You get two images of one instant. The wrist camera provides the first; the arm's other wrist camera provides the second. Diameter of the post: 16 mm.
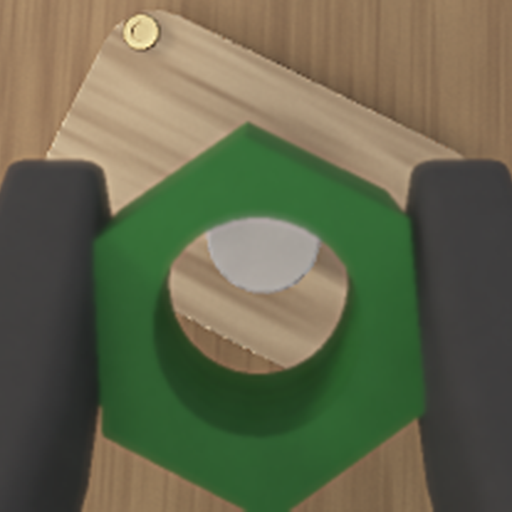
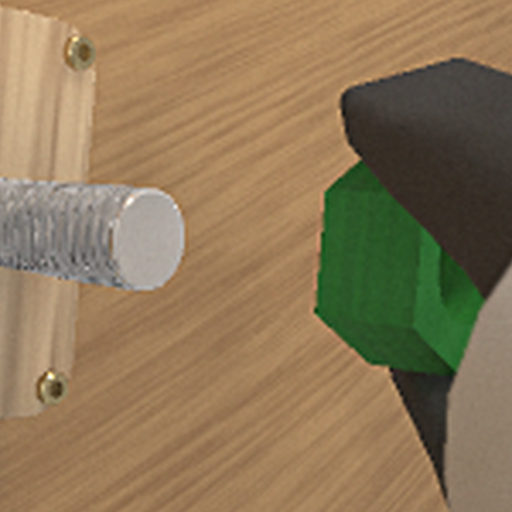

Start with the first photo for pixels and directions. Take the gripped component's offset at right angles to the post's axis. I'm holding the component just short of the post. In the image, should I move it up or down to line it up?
down
